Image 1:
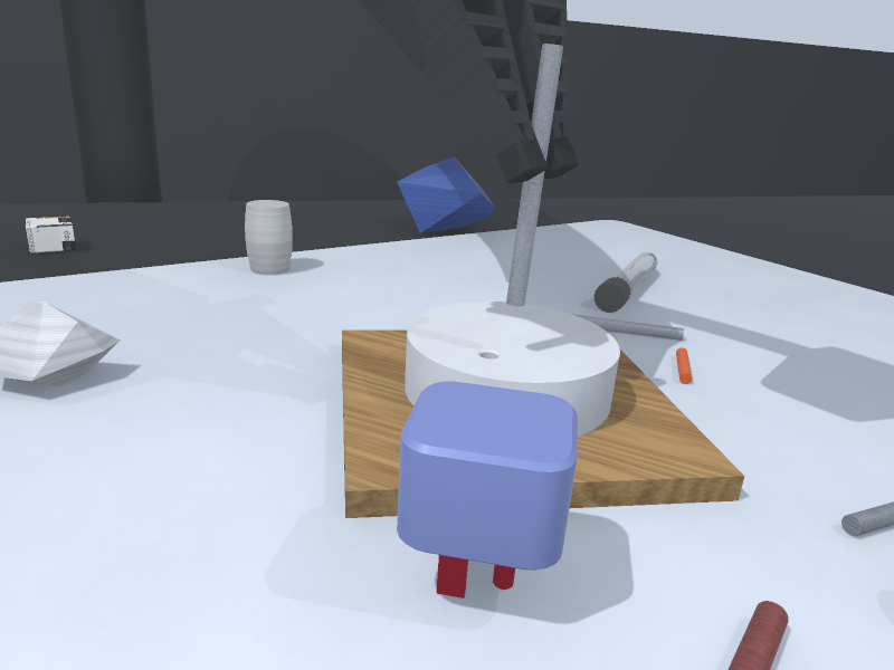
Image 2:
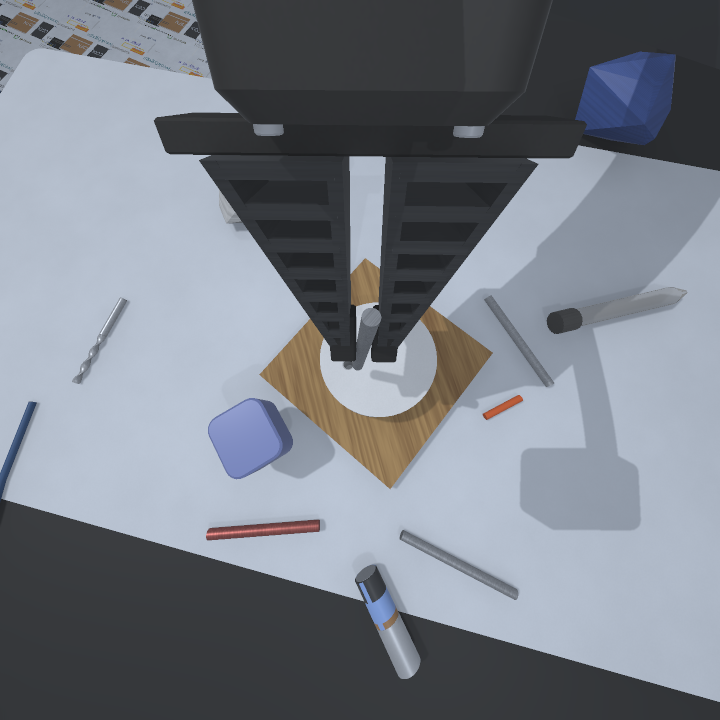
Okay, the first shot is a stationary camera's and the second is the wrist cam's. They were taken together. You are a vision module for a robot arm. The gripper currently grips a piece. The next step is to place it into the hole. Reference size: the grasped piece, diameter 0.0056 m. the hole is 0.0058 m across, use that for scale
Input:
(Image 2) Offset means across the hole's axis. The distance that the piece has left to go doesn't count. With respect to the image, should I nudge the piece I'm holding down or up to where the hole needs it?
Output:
up
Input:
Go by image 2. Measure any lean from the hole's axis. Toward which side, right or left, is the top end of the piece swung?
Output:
right
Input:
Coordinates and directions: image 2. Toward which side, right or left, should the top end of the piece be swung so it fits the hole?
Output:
left
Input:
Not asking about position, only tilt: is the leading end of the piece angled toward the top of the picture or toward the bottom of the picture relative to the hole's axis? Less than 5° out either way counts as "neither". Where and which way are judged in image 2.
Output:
neither
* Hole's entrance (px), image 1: (489, 354)
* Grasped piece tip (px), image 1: (515, 303)
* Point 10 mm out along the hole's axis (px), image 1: (492, 323)
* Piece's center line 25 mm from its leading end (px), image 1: (527, 220)
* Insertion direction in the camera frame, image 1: [-0.06, 0.93, 0.37]
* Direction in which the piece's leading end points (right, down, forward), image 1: [-0.11, 0.94, 0.32]
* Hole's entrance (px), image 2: (348, 364)
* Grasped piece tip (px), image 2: (357, 365)
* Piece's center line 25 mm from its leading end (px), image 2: (360, 354)
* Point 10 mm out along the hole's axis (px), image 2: (347, 360)
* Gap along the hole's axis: 16.1 mm
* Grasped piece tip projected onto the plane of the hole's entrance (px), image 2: (358, 370)
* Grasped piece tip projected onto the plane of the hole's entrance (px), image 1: (510, 352)
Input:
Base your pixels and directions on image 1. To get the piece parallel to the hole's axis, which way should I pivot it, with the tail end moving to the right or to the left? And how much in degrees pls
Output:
Left, 2°
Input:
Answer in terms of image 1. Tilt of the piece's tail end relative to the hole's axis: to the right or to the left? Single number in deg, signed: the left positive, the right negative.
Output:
-2
